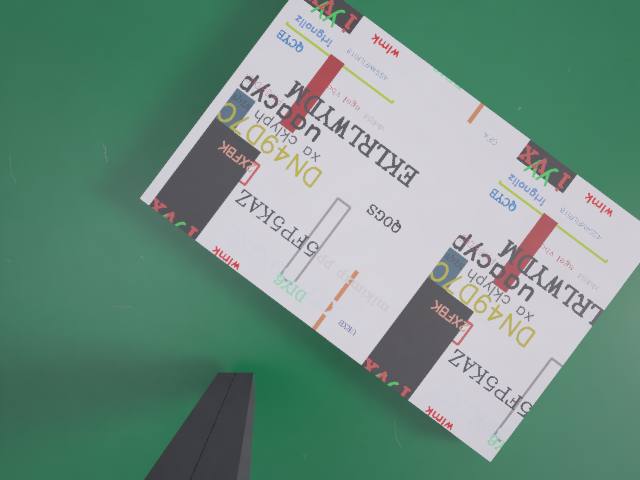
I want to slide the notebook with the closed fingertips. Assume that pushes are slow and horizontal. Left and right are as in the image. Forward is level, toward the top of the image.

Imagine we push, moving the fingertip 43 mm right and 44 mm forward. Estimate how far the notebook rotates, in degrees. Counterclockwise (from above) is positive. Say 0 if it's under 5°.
0

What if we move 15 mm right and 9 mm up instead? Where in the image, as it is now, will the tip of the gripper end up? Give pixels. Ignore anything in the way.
(283, 392)

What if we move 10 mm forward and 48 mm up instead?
(184, 419)
